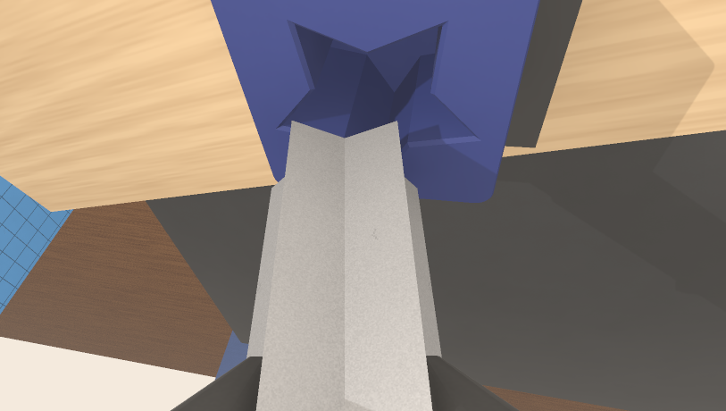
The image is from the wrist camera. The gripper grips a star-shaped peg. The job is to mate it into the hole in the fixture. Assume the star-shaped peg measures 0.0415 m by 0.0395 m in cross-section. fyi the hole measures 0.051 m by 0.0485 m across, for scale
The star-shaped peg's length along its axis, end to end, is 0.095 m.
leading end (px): (344, 171)
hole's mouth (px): (371, 108)
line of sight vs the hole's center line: 41°
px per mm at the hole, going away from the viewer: 3.1
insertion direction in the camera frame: [0.18, -0.78, 0.59]
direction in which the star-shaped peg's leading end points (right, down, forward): [-0.01, -0.76, 0.65]
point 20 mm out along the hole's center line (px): (357, 168)
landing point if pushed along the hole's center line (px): (348, 155)
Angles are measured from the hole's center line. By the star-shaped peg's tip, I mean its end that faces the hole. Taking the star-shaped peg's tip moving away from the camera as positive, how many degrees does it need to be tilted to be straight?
-5°
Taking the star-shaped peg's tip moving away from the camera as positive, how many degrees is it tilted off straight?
5°
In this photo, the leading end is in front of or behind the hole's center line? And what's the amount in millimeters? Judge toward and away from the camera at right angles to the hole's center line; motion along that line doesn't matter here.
19 mm behind
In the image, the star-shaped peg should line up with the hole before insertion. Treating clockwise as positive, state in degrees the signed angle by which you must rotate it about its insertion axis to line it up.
-6°
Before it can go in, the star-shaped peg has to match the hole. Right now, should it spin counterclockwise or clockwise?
counterclockwise
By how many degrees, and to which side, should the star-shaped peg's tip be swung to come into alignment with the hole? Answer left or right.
10 degrees, right
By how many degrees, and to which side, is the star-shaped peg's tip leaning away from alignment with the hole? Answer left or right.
10 degrees, left
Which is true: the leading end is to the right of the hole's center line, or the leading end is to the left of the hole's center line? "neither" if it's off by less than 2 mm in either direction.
left
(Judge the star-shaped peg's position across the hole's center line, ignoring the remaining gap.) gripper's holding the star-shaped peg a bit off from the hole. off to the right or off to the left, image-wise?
to the left
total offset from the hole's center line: 19 mm
